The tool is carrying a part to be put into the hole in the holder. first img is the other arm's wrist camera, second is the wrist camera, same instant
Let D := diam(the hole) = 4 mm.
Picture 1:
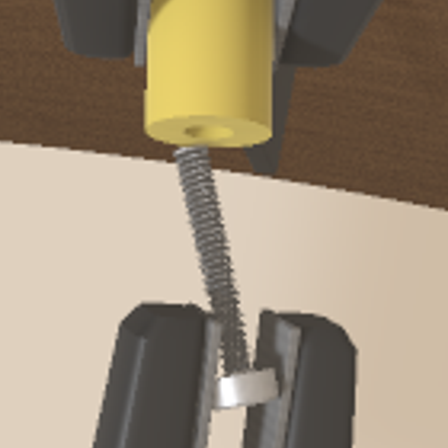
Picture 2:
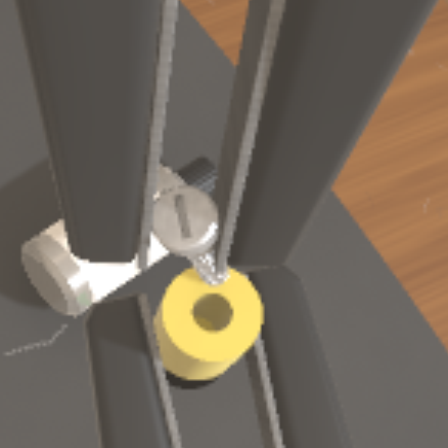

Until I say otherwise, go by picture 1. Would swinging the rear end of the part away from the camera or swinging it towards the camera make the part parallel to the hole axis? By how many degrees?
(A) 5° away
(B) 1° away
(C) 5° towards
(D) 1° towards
C
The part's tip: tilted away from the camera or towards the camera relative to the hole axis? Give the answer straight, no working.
Towards
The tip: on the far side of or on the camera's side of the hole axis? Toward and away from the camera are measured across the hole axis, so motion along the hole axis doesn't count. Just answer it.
Far side
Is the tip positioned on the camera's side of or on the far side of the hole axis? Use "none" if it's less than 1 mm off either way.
Far side
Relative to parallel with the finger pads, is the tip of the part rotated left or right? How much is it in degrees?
Left, 13°
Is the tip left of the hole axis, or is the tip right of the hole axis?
Left
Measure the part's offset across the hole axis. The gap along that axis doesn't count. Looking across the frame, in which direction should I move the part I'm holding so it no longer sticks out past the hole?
To the right.
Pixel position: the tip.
(190, 149)
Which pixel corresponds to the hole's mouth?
(208, 132)
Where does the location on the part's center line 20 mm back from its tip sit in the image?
(241, 384)
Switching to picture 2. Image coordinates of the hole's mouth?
(212, 312)
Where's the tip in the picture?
(214, 272)
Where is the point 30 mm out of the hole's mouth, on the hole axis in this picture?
(262, 242)
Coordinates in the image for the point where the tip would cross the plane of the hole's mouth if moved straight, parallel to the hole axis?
(214, 273)
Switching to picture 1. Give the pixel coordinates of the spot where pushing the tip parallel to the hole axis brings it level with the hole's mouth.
(190, 143)
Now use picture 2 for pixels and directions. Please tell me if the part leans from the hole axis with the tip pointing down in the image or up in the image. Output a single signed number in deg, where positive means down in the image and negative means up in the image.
0
